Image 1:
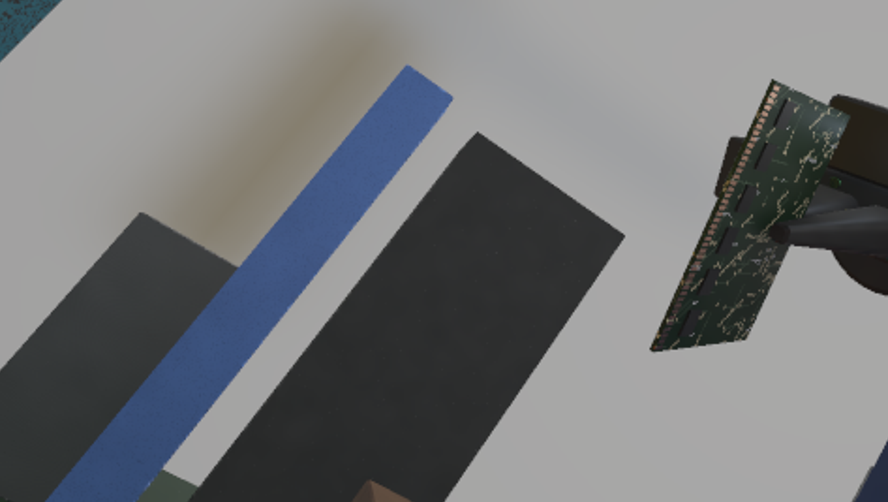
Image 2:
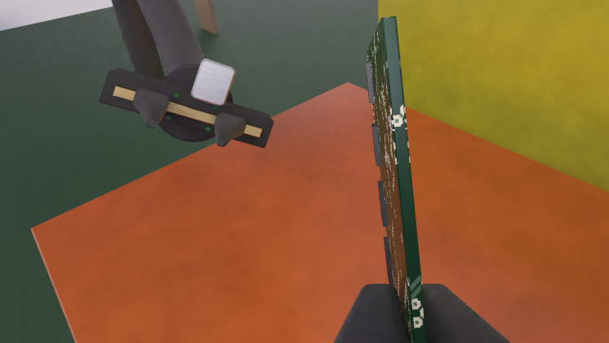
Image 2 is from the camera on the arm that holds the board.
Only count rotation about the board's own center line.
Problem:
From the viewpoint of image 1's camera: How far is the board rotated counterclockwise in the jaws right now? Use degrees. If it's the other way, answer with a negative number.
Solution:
-6
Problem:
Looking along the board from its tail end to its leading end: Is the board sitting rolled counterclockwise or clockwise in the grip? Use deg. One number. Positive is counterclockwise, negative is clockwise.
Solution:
+6
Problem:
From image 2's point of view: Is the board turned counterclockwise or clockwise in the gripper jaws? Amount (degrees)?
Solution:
6° counterclockwise
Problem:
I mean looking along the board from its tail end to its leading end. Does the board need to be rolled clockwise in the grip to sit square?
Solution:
yes
